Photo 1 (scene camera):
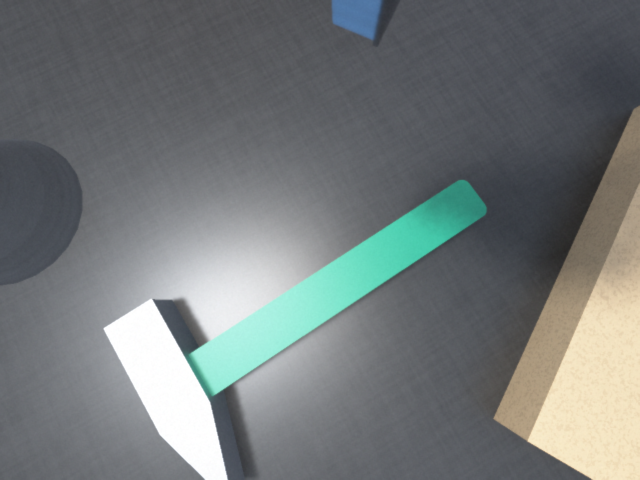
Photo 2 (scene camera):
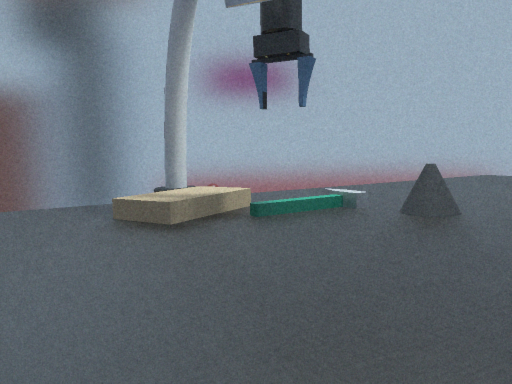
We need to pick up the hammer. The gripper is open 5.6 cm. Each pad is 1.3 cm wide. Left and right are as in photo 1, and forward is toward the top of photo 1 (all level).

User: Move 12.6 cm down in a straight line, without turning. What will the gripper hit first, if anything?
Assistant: Nothing
